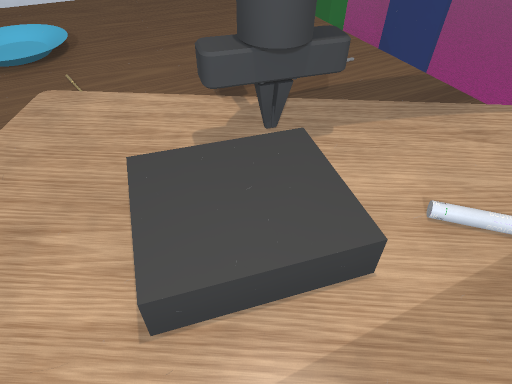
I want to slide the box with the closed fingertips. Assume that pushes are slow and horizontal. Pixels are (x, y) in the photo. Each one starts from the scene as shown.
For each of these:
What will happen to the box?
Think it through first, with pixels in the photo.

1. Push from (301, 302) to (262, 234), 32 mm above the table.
Center of mass: (242, 211)
Looking along the push, its line passes 1 mm right of the center of mass.
That leaves almost no lever to turn it.
Answer: It slides along with almost no turn.

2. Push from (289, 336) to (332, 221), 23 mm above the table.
Center of mass: (242, 211)
Looking along the push, its line passes 73 mm right of the center of mass.
Pushing on the right turns it counterclockwise.
Answer: It slides, and turns counterclockwise by about 25° (seen from above).

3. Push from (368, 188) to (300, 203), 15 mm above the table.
Center of mass: (242, 211)
Looking along the push, its line passes 1 mm left of the center of mass.
That leaves almost no lever to turn it.
Answer: It slides along with almost no turn.

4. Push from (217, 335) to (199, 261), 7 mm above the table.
Center of mass: (242, 211)
Looking along the push, its line passes 43 mm left of the center of mass.
Pushing on the left turns it clockwise.
Answer: It slides, and turns clockwise by about 15° (seen from above).

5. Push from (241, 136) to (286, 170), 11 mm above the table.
Center of mass: (242, 211)
Looking along the push, its line passes 74 mm left of the center of mass.
Pushing on the left turns it clockwise.
Answer: It slides, and turns clockwise by about 15° (seen from above).
